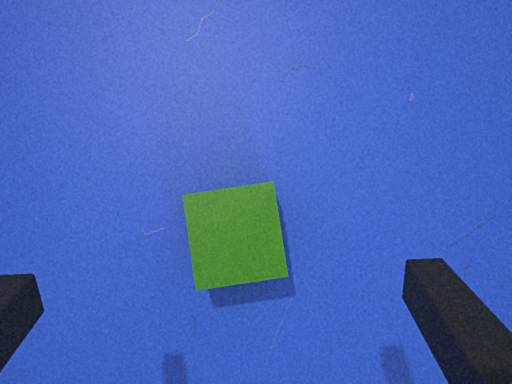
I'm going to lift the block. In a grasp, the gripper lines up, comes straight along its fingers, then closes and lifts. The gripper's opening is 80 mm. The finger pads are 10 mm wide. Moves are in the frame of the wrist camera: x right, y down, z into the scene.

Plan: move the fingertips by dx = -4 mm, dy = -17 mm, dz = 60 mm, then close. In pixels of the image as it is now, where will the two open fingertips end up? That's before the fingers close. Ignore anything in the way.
(111, 206) and (334, 197)

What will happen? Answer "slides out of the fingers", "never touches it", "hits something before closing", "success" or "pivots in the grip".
never touches it

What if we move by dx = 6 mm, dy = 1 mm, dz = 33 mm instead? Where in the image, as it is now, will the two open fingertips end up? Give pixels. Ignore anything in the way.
(117, 272) and (386, 261)

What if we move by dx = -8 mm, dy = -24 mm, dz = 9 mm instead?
(26, 185) and (358, 172)

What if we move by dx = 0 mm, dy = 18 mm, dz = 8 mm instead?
(57, 358) and (391, 346)
